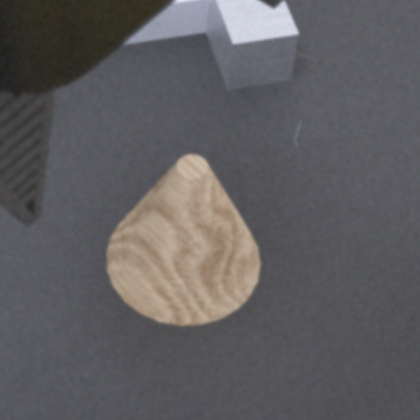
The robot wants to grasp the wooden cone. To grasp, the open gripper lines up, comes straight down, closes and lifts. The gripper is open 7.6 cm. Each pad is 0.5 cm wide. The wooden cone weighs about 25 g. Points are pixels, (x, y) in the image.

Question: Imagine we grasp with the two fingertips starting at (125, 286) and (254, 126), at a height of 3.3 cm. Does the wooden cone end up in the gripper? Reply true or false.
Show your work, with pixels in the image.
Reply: Way in: clear.
The fingers overlap it by 1.7 cm from their tips.
Width at the pads: 2.3 cm
Once gripped, the pads press on it about 25° from head-on.
Weight: about 25 g
Center of mass: (185, 233), 0.2 cm horizontally from the middle of where it's gripped
The pads can hold that.
Answer: true
